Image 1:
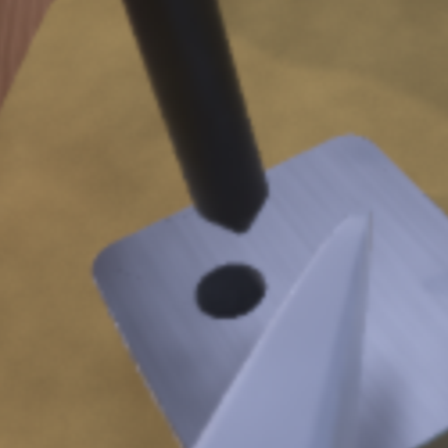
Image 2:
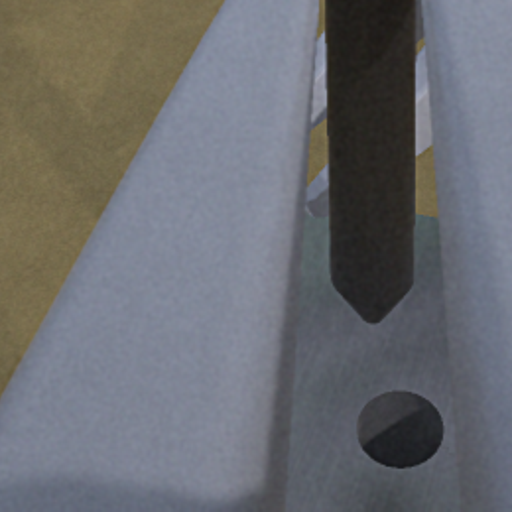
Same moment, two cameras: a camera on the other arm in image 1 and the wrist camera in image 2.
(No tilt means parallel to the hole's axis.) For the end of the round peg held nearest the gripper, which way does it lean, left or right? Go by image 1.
left
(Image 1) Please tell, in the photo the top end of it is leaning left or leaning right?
left
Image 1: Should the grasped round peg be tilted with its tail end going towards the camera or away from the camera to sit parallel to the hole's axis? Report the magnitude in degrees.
away, 1.3°
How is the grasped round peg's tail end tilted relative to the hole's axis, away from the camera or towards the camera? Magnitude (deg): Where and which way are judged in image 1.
towards, 1.3°
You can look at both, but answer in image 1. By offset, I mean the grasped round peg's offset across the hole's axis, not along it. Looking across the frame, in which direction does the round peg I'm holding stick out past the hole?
To the right.
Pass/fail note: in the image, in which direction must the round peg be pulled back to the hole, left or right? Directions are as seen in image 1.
Left
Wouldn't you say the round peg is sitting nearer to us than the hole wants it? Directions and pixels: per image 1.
Yes
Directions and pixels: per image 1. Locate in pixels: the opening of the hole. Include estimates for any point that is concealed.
[230, 290]
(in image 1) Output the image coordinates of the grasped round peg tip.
[241, 225]
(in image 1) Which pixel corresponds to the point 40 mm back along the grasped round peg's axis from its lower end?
[184, 48]
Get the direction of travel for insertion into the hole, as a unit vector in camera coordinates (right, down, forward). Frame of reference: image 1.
[0.09, 0.78, 0.62]
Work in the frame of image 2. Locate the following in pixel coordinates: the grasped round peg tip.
[372, 314]
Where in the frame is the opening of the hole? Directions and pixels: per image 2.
[399, 428]
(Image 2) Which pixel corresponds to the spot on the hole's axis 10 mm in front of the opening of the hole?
[397, 378]
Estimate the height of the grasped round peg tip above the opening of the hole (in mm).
18 mm
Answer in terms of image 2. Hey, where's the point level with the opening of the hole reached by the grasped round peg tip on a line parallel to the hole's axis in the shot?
[378, 403]
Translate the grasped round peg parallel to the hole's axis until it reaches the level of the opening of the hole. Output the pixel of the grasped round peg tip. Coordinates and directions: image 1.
[259, 290]
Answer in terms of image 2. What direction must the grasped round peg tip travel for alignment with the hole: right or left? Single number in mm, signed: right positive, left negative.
3
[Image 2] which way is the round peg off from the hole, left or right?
left
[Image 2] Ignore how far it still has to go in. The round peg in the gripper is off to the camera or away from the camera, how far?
Away from the camera, 5 mm.
